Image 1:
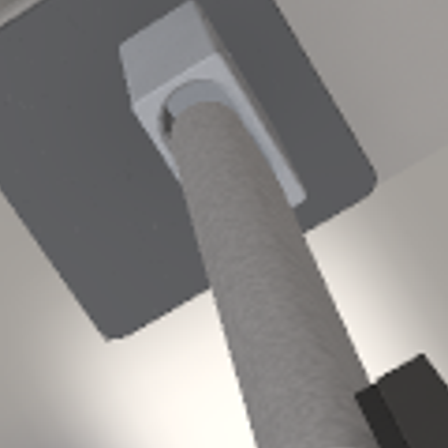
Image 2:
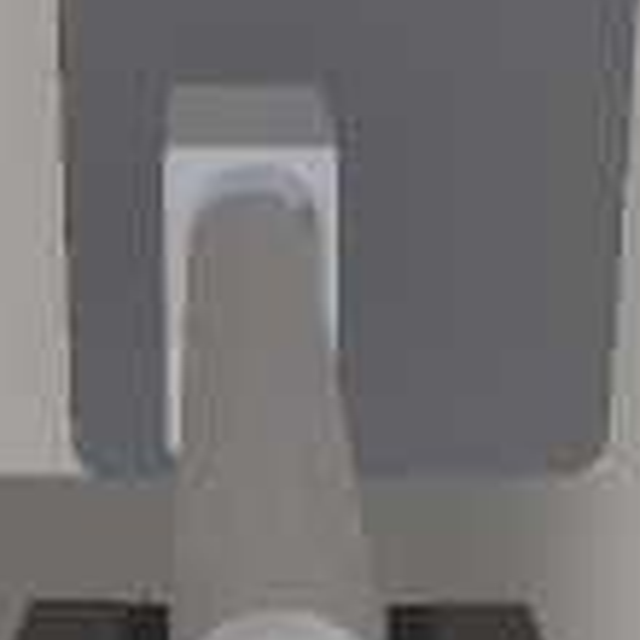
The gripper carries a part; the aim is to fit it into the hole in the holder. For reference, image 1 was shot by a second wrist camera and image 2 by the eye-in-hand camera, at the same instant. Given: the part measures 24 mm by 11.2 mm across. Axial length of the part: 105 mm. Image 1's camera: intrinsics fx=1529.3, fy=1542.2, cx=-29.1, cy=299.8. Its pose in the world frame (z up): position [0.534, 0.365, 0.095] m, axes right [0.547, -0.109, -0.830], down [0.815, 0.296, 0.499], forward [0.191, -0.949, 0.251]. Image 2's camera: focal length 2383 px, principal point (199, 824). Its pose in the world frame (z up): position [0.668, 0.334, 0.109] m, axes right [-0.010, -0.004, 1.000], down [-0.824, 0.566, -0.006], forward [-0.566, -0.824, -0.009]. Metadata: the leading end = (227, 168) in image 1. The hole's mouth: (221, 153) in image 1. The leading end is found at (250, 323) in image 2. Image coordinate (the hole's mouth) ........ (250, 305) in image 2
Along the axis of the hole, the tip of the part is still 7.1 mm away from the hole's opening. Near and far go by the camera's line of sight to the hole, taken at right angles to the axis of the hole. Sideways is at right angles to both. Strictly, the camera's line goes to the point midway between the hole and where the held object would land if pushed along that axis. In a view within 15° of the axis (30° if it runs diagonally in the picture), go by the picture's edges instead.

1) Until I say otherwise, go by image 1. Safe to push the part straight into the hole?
Yes. It's lined up and straight, so slide it straight in.
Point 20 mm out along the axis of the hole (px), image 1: (237, 198)
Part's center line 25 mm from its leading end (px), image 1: (250, 229)
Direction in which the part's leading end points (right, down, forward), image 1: [0.03, -0.41, 0.91]
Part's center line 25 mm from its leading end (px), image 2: (254, 400)
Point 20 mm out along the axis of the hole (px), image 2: (253, 361)
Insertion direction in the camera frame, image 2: [0.01, -0.44, 0.90]
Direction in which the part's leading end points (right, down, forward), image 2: [0.01, -0.44, 0.90]
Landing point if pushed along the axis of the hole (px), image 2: (249, 304)
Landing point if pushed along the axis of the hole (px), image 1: (221, 153)
